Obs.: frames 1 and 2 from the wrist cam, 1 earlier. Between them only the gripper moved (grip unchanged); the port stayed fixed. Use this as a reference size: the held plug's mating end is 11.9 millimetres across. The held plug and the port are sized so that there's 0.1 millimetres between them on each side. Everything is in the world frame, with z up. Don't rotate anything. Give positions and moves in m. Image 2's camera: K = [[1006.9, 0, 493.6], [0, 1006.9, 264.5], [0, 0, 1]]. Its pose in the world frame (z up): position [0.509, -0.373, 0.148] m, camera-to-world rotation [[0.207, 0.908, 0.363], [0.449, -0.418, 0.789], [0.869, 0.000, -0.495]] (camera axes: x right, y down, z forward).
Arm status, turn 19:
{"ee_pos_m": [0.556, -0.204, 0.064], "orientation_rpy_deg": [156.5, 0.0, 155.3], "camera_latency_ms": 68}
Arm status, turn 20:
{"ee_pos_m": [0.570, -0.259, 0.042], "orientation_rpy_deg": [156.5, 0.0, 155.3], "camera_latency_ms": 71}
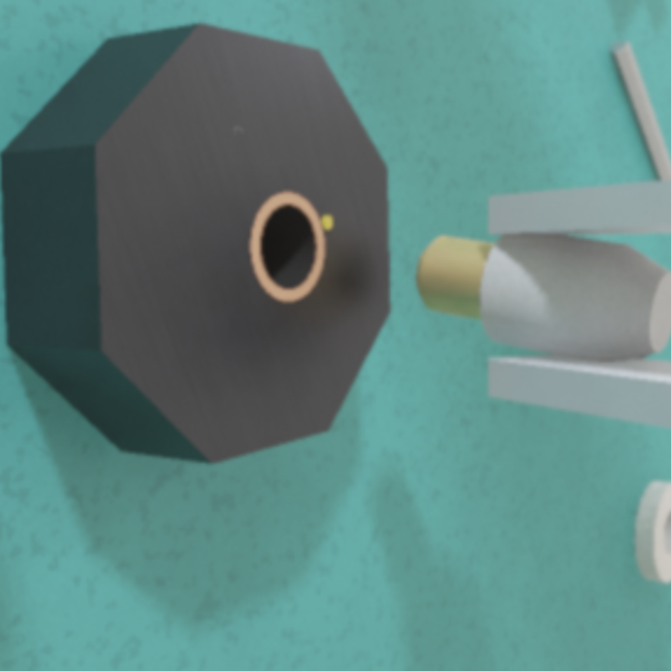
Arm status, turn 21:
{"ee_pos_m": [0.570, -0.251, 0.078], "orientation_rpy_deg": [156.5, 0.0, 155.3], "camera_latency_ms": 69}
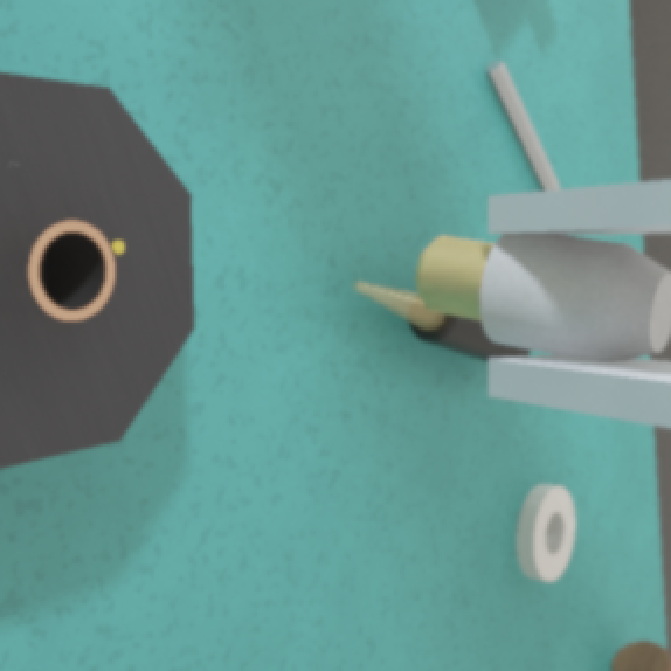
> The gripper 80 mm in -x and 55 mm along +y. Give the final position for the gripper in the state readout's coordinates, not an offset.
[0.490, -0.196, 0.078]
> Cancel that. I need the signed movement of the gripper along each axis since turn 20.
[0.000, 0.008, 0.036]
